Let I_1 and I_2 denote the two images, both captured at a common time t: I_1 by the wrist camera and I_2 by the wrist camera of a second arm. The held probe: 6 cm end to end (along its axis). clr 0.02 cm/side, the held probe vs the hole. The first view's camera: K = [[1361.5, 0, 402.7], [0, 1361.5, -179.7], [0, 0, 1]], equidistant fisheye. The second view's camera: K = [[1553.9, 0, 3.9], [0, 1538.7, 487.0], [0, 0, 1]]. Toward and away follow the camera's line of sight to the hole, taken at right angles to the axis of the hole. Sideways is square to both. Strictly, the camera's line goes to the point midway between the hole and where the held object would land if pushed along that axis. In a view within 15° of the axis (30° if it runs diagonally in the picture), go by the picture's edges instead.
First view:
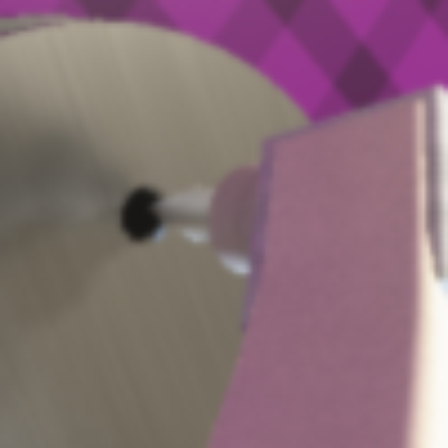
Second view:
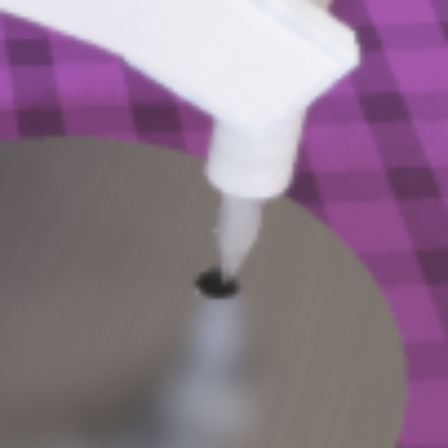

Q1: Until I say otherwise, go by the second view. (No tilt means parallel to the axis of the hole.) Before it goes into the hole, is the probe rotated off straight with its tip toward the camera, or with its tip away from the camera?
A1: It's rotated with its tip toward the camera.

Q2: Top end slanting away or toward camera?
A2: away

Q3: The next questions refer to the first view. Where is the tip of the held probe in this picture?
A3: (153,207)

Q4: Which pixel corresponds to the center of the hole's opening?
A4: (145,215)

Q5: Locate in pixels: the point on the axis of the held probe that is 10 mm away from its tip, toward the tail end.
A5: (202,213)

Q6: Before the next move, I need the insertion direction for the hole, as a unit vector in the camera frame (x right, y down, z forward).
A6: [-0.71, 0.06, 0.70]

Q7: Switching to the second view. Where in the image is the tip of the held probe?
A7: (226,281)

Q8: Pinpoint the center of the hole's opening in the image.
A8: (217,281)

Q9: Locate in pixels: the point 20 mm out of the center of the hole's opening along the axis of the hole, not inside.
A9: (235,180)

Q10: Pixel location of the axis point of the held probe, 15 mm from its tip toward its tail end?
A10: (243,199)

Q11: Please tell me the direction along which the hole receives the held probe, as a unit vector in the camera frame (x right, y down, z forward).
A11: [-0.02, 0.62, 0.79]

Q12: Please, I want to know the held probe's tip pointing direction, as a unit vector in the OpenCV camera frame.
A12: [-0.05, 0.69, 0.72]

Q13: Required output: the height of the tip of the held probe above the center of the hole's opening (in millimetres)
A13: 0.2

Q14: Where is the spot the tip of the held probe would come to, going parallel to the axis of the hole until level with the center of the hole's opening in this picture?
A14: (226,281)

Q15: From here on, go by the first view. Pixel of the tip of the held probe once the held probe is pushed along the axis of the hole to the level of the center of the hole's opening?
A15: (153,207)

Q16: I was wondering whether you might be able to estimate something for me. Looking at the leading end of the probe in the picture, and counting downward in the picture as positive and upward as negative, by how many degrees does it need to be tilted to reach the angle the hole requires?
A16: -5°

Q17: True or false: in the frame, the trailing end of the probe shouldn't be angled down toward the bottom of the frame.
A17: False
